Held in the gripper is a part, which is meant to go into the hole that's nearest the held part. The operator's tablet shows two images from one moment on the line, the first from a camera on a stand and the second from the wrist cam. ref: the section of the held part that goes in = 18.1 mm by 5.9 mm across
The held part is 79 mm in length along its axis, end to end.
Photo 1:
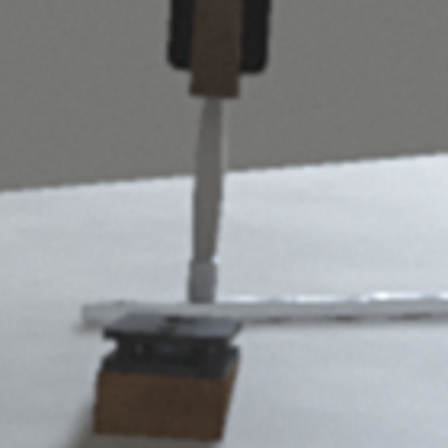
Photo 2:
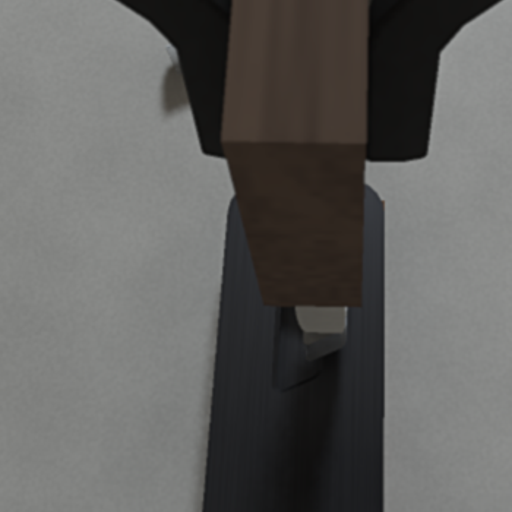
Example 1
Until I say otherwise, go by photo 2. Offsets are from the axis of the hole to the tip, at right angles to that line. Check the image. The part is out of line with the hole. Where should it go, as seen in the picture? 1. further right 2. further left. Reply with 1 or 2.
2
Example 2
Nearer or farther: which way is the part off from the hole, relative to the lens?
Farther
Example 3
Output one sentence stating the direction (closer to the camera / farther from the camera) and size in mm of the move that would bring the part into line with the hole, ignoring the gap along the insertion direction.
Move it 2.1 mm closer to the camera.
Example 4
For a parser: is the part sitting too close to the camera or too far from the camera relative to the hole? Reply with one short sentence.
It is too far from the camera.
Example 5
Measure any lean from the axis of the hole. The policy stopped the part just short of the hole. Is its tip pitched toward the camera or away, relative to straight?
Its tip is pitched away from the camera.
